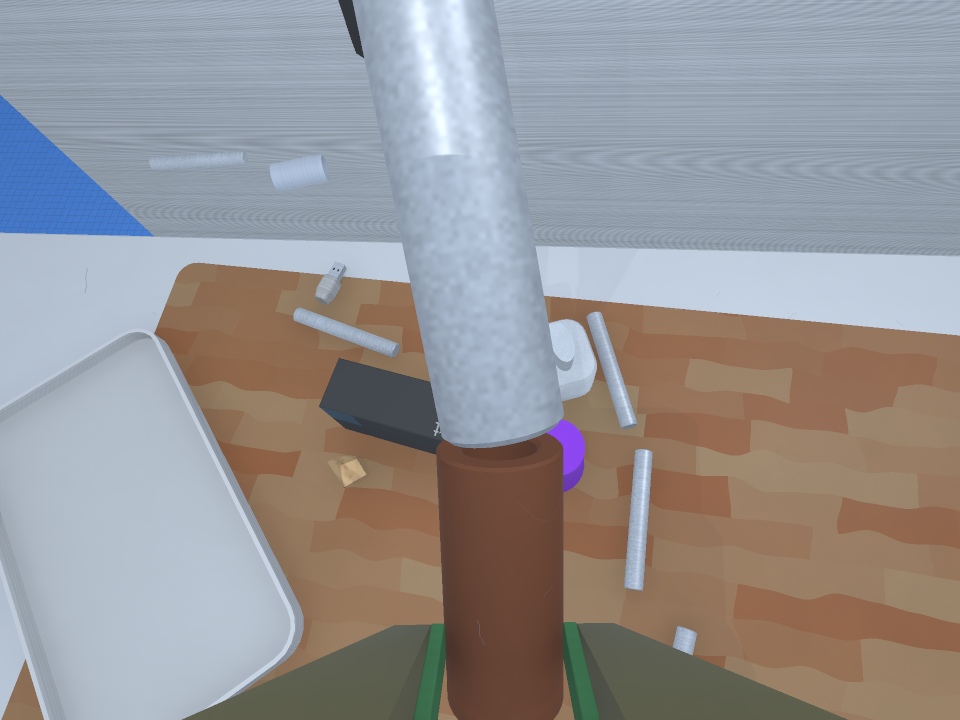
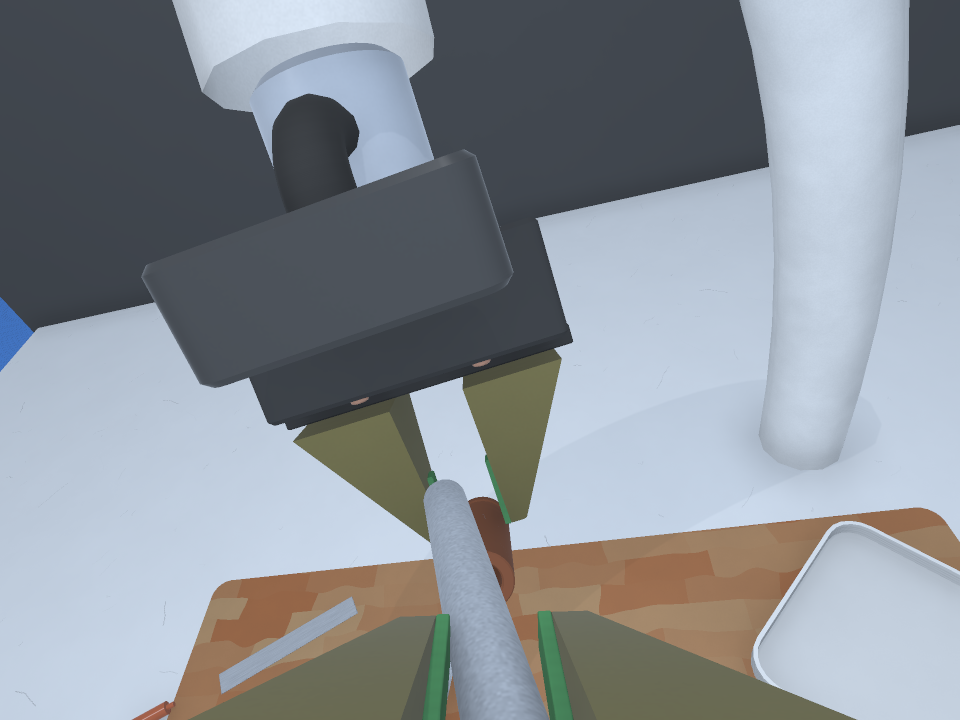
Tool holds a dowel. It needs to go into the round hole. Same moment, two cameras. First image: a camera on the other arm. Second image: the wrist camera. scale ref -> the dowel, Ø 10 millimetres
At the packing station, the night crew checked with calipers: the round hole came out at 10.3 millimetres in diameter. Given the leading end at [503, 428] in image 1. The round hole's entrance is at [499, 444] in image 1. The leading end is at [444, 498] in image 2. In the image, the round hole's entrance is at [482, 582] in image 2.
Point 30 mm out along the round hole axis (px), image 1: [494, 217]
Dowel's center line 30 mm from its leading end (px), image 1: [430, 37]
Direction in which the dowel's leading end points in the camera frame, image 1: [0.19, 0.97, 0.14]
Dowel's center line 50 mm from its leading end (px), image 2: [477, 621]
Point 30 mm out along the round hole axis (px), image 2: [483, 656]
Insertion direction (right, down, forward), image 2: [0.00, -0.14, 0.99]
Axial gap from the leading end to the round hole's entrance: 11.9 mm
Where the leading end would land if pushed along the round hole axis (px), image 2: [447, 481]
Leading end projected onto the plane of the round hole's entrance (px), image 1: [506, 563]
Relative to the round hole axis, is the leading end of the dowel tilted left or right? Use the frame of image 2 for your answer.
Left
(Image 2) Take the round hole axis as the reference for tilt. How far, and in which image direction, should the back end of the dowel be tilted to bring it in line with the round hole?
9° to the left
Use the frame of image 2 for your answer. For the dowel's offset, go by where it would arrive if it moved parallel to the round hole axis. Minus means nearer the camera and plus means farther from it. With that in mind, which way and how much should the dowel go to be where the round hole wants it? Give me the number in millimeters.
+27.2 mm
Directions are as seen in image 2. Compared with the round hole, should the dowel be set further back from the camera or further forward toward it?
Further back
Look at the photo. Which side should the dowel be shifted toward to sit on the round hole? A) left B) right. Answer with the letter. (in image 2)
B
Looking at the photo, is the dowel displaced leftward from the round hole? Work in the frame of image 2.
Yes
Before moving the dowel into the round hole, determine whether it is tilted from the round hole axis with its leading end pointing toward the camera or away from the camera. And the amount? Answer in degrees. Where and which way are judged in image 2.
Away, 1°
